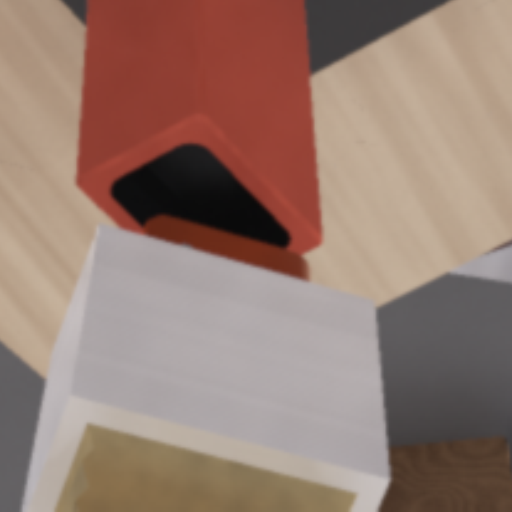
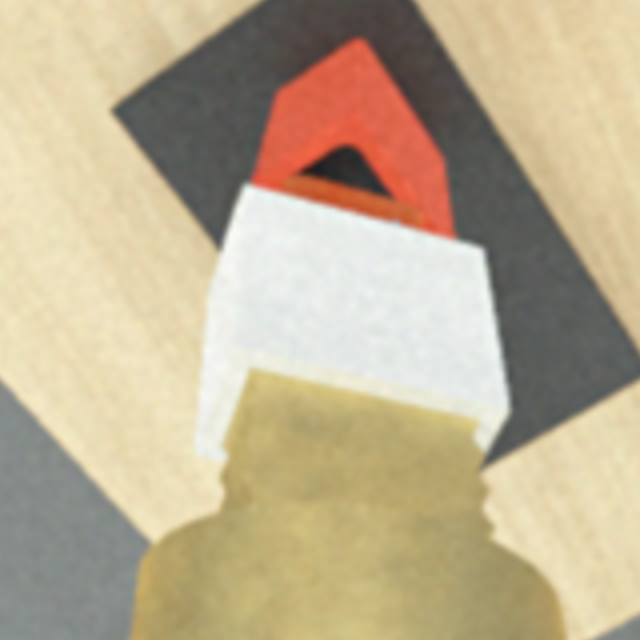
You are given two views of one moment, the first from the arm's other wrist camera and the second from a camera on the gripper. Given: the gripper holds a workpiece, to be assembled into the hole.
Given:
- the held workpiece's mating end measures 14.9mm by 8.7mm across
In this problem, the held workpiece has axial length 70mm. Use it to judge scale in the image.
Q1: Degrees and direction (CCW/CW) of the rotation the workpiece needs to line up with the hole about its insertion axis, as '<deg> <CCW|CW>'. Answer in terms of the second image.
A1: 36.9 CW
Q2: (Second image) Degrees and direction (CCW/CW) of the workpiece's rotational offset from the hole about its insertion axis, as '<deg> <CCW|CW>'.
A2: 36.9 CCW
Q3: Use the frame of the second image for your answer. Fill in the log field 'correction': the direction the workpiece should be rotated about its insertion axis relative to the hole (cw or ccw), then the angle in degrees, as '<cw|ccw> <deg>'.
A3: cw 36.9
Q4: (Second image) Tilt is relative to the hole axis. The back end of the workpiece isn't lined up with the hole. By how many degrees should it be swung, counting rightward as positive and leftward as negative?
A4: -3.3°
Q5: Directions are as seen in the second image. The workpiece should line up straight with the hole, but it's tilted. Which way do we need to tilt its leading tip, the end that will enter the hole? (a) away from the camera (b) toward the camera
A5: a
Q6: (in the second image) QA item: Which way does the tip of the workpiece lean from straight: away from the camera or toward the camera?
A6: The tip leans 14.9° toward the camera.
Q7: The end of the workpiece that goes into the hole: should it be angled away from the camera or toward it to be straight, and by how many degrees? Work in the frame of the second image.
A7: Away from the camera, 14.9°
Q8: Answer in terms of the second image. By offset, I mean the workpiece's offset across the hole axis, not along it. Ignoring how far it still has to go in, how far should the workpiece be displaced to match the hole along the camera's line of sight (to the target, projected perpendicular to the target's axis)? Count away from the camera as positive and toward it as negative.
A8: +1.8 mm
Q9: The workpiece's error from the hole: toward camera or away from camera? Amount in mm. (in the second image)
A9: Toward camera, 1.8 mm.
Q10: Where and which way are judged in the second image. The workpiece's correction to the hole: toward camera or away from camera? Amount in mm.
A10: Away from camera, 1.8 mm.
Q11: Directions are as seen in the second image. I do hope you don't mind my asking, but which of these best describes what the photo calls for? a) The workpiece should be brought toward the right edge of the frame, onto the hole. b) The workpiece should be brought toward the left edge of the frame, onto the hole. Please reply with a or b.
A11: a
